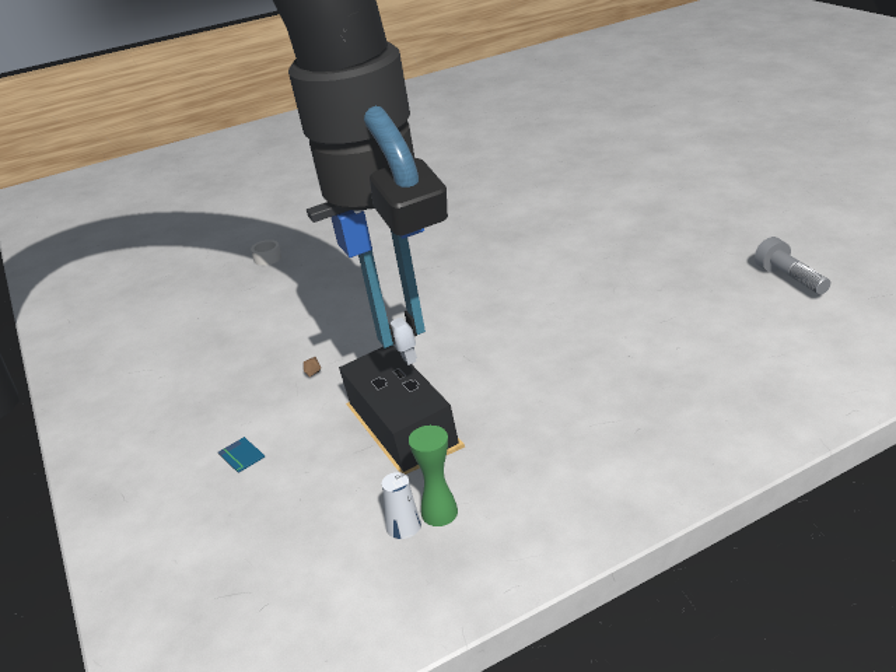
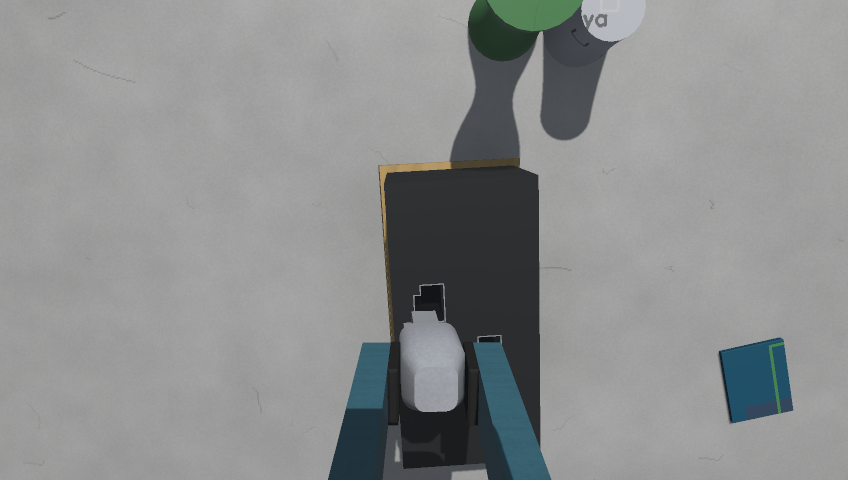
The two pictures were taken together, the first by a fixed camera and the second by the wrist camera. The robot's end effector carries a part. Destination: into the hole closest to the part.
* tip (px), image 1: (409,359)
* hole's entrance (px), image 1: (410,385)
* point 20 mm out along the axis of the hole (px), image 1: (405,365)
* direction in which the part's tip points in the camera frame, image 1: [0.20, 0.77, 0.60]
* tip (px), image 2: (423,330)
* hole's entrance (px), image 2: (432,303)
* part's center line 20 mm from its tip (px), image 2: (429,360)
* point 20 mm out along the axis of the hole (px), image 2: (436,326)
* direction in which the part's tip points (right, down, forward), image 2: [-0.07, -0.21, 0.98]
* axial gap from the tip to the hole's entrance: 23.2 mm
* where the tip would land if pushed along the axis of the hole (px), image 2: (420,303)
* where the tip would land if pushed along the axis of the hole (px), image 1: (415,383)
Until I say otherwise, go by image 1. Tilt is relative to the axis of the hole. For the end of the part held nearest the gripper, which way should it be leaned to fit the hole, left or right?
right
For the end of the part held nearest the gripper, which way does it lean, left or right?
left
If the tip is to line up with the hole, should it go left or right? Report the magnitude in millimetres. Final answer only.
3.8 mm left
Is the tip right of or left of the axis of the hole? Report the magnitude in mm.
3.8 mm right
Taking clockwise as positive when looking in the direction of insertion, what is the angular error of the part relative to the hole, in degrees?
3°
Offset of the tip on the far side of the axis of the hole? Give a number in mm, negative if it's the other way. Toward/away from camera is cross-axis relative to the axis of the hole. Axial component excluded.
1.1
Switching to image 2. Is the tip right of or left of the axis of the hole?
left
